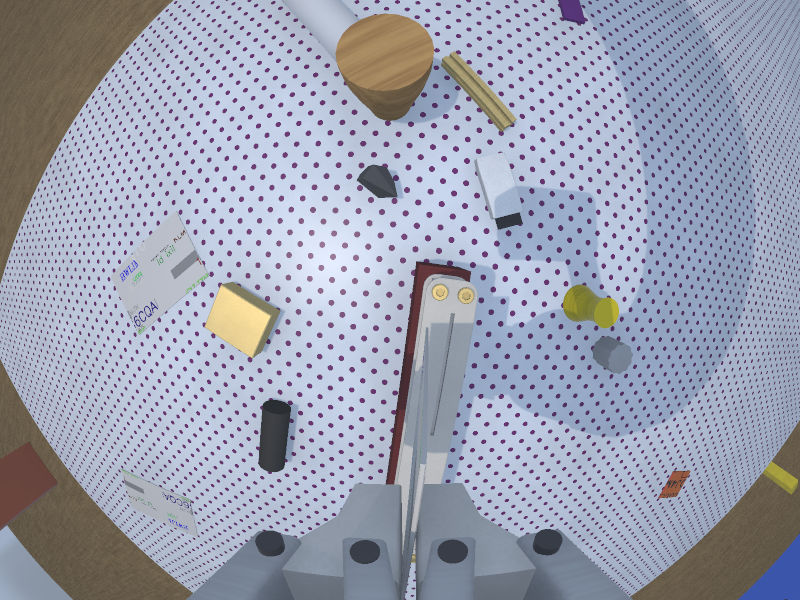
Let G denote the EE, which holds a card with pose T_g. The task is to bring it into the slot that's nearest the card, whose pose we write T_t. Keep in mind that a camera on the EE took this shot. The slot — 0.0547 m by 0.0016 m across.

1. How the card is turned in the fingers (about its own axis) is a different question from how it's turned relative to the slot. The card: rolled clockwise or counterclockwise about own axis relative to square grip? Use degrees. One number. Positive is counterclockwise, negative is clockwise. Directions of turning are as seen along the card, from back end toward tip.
-5
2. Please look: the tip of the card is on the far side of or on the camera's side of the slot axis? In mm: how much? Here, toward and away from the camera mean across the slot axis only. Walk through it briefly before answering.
Tip at [420, 393], slot at [442, 378]
Gap along the axis ≈ 7.0 mm
Pushed straight in, it lands at [419, 386]
Its miss has a component of 4.0 px away from the camera
Scale that way ≈ 2.24 px/mm
Offset = 4.0 / 2.24 = 1.8 mm
=> 1.8 mm to the far side
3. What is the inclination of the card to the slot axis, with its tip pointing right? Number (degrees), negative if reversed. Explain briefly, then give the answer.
Tip at [420, 393]
50 mm back along its center line: [415, 468]
If it were straight, that would be at [427, 467]
The difference has a component of 12.5 px left
At about 3.8 px/mm, that's 12.5 / 3.8 = 3.3 mm
Its back end leans asin(3.3 / 50) = 4° that way, so its tip points right
=> 4
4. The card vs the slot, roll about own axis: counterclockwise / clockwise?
Counterclockwise
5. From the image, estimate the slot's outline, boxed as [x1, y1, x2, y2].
[430, 314, 454, 434]
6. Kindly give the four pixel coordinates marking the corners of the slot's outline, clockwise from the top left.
[450, 314], [454, 315], [433, 434], [430, 434]
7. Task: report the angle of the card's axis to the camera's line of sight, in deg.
24
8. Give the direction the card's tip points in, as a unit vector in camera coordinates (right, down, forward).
[0.08, -0.15, 0.99]
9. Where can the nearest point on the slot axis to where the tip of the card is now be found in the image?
[444, 384]
